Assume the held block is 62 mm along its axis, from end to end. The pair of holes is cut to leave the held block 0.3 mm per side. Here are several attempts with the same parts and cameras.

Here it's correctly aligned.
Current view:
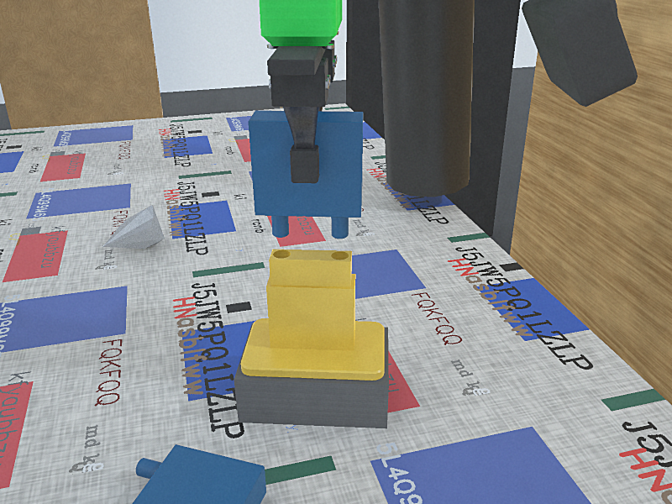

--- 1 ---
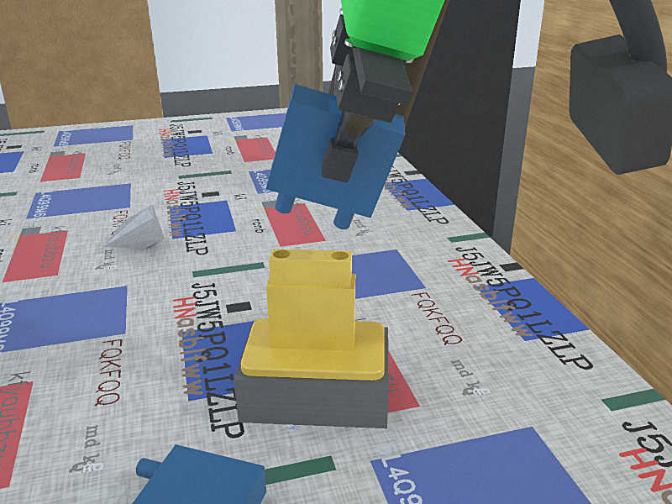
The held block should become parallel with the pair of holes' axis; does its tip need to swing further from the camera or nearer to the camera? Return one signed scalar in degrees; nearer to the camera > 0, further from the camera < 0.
+12
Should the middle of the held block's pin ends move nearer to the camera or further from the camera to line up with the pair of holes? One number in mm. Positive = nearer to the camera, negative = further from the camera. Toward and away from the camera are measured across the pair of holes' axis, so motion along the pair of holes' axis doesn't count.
-1.8
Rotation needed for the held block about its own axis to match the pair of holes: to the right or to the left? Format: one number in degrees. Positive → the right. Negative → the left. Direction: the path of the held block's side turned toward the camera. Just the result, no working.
-3
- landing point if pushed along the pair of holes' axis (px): (313, 256)
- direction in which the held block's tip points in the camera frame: [-0.29, 0.74, 0.60]

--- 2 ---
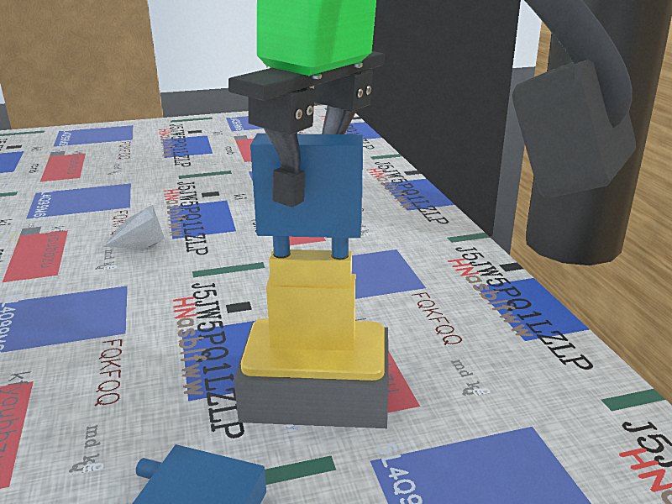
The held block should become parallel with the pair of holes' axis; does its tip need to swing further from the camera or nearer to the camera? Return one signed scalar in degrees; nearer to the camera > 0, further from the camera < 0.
0
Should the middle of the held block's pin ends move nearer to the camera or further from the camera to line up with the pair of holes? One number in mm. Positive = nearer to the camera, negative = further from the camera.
+0.1
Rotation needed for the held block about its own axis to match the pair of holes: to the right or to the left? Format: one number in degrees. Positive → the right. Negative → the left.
0
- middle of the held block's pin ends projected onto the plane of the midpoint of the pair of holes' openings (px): (310, 254)
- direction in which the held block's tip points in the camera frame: [0.01, 0.88, 0.47]

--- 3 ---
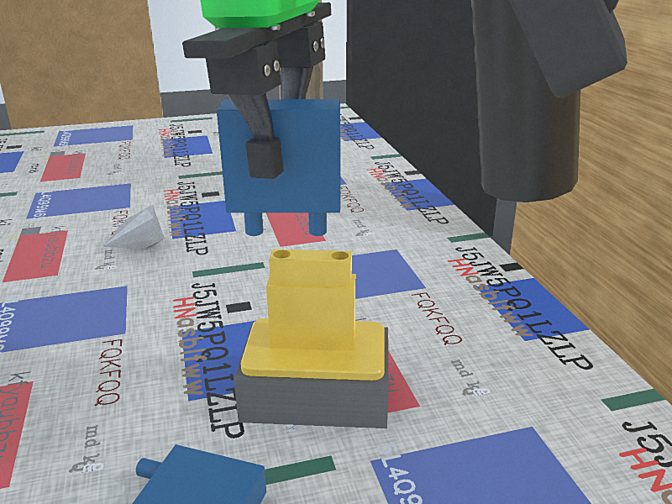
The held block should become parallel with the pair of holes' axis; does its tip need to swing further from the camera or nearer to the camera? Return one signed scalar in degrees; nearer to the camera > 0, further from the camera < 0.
0
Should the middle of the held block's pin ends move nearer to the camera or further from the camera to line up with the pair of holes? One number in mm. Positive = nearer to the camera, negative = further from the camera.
-17.9
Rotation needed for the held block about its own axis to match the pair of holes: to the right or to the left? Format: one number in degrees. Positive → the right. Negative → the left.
-3
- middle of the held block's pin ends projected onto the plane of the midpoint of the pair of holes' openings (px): (288, 272)
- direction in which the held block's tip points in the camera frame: [0.01, 0.88, 0.47]

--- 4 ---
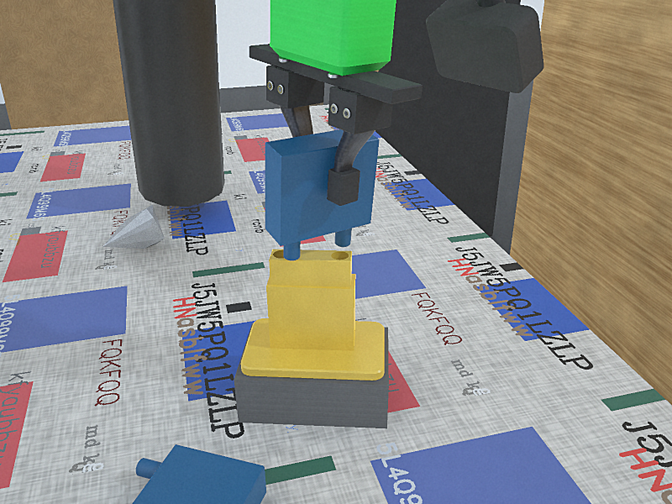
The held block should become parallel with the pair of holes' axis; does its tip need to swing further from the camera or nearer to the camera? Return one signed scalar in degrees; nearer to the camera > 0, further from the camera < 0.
+6
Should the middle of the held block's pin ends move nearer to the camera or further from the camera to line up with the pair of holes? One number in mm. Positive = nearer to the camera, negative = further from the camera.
+3.9
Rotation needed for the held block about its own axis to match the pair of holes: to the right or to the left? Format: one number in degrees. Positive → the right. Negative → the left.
-34
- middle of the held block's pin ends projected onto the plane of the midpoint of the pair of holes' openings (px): (317, 251)
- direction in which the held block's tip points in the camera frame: [-0.06, 0.83, 0.55]

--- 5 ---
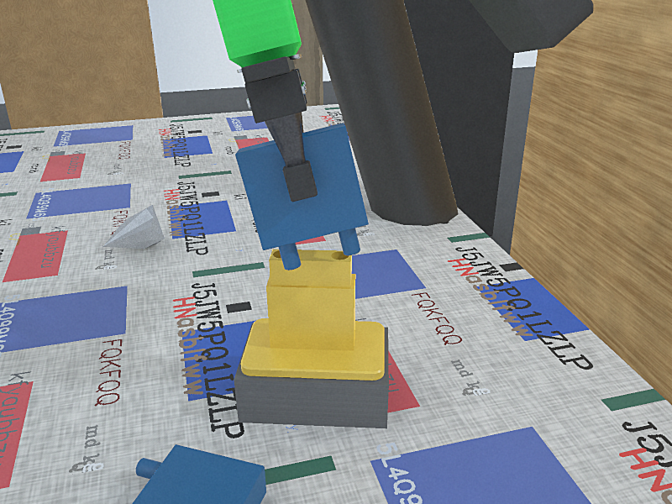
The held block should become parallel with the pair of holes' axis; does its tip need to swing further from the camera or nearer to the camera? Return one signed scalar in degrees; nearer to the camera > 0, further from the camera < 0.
-11
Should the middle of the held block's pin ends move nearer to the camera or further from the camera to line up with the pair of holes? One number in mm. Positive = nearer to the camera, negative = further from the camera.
-14.8
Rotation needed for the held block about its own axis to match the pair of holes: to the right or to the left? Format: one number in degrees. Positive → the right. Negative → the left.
-7
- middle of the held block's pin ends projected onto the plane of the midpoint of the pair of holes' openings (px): (322, 268)
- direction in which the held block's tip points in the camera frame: [0.24, 0.93, 0.29]

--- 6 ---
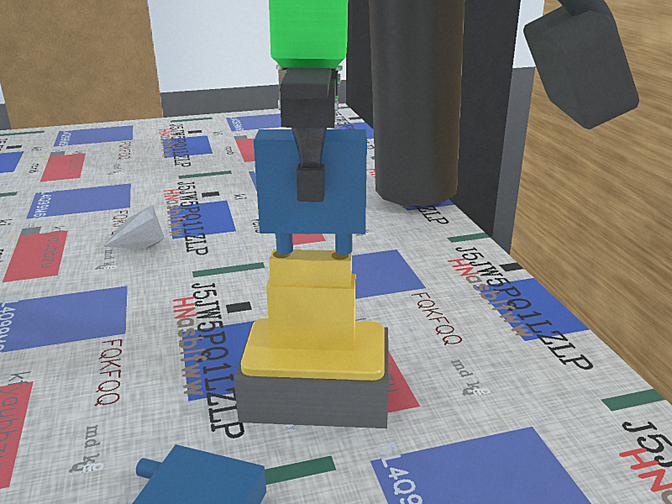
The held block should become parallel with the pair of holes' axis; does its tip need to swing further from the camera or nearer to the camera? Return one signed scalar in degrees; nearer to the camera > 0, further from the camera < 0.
0
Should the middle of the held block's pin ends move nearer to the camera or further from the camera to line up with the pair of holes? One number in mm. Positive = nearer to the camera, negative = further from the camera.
-2.5
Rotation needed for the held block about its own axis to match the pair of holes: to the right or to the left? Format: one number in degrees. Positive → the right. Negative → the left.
-2
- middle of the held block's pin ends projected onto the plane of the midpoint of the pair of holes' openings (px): (314, 257)
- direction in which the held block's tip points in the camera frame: [0.01, 0.88, 0.47]
